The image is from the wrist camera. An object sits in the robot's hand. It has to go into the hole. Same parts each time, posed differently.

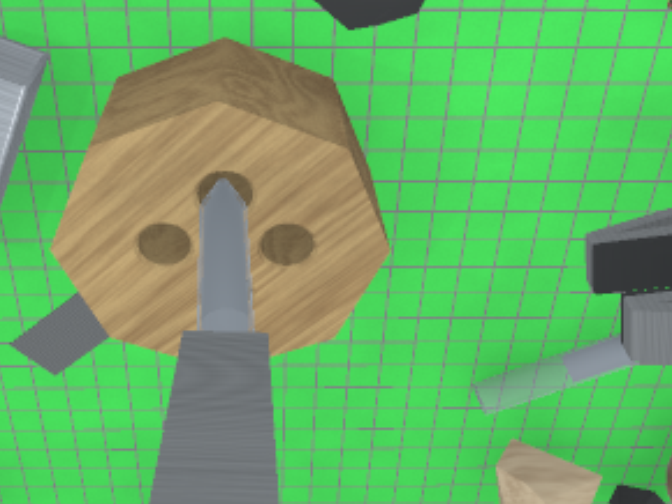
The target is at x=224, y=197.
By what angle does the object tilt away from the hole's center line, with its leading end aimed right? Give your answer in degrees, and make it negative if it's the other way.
-4

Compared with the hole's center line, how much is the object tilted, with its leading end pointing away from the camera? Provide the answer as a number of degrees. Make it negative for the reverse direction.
-3

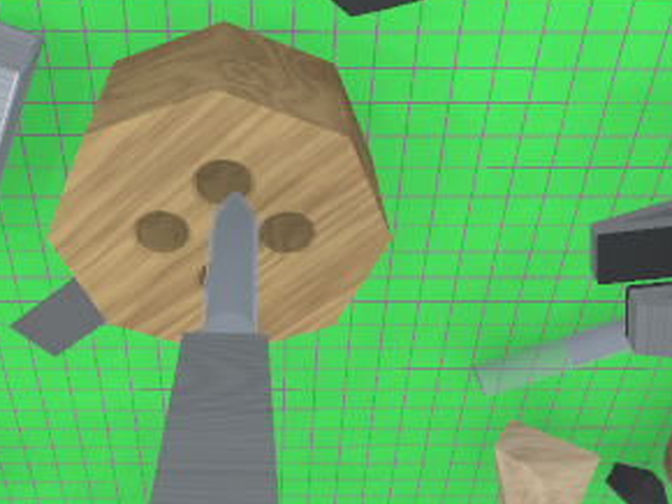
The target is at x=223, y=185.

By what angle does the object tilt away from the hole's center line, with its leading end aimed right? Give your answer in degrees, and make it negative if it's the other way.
0

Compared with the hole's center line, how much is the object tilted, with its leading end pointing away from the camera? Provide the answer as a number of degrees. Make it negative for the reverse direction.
2

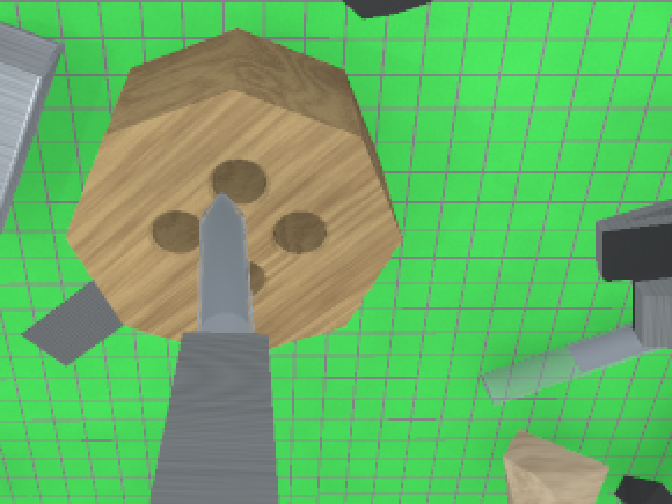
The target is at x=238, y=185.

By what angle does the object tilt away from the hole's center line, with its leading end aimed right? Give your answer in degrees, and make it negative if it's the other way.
-4

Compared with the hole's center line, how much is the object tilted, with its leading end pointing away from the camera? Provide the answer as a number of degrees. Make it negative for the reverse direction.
1

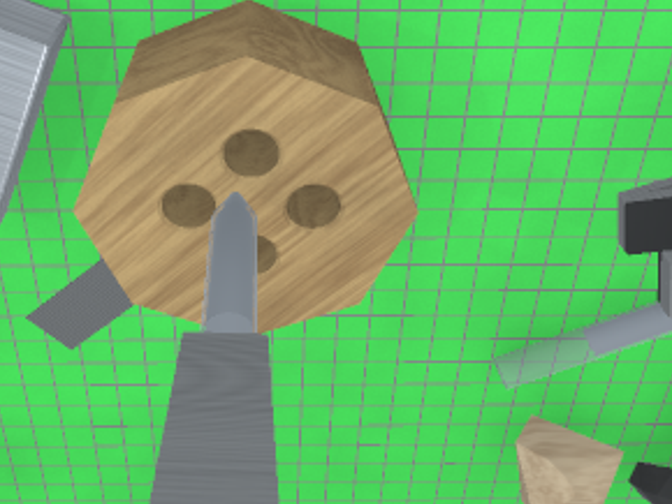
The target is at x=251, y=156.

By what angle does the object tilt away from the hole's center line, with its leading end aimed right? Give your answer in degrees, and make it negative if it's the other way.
0

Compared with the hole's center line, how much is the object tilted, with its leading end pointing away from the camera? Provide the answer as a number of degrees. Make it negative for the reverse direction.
0

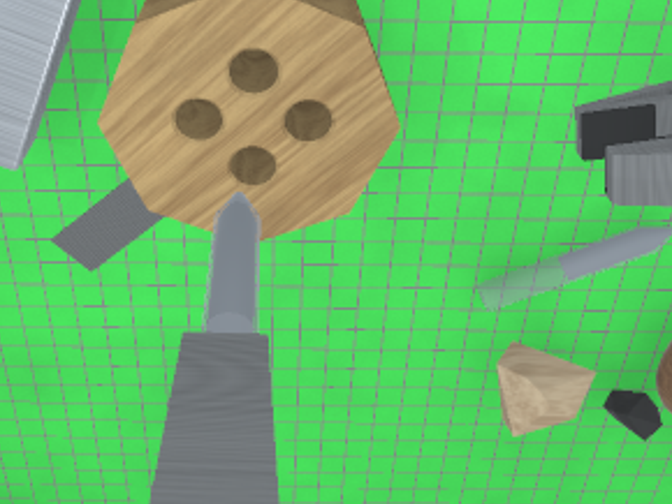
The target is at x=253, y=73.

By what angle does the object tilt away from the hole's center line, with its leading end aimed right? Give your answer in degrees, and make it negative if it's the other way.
0

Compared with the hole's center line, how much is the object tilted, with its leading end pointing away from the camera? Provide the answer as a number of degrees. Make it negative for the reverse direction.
0

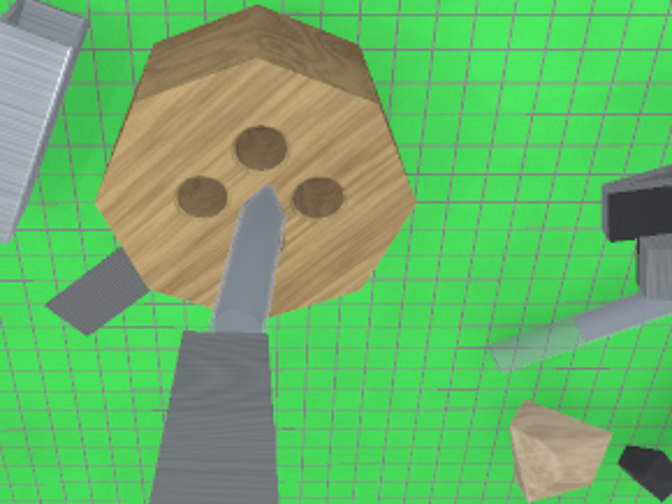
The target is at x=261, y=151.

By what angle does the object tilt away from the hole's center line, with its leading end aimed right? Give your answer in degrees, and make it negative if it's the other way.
9

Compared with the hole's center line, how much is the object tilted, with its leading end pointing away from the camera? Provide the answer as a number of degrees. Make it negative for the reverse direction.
-2
